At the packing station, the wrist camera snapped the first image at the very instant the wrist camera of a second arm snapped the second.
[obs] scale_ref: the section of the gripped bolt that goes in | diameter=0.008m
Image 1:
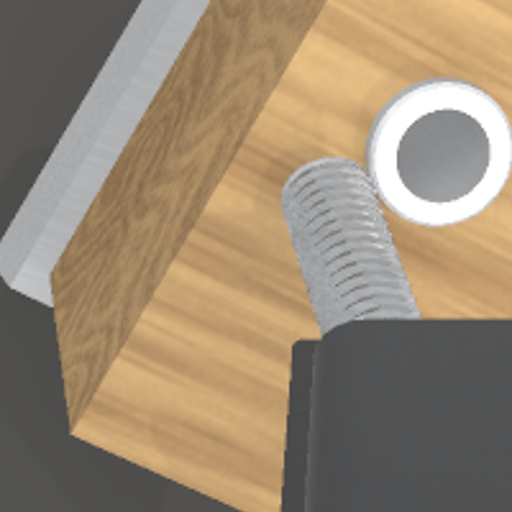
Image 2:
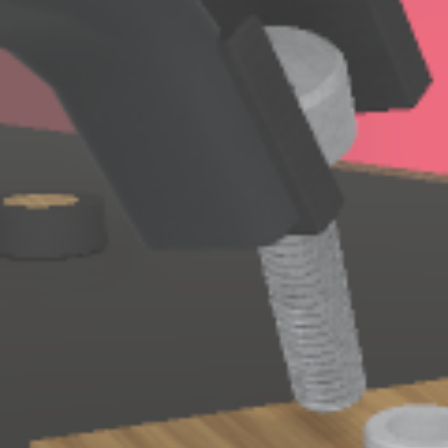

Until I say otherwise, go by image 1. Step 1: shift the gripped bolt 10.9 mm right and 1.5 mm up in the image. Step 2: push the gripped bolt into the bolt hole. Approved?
No. Tilt the gripped bolt's tail end 2 degrees left and 22 degrees up in the image, pivoting on its tip. Then make that move, and slide it straight in.
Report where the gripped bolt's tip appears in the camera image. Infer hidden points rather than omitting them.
(324,190)
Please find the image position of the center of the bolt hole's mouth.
(443,156)
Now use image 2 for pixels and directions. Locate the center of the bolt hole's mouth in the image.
(426,426)
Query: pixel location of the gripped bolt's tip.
(330,389)
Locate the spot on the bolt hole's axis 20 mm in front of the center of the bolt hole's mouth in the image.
(433,245)
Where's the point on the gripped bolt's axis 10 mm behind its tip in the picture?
(314,317)
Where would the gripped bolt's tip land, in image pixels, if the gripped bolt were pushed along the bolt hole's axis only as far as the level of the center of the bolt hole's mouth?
(330,407)
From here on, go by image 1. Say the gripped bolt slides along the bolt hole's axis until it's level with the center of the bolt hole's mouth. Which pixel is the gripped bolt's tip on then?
(319,182)
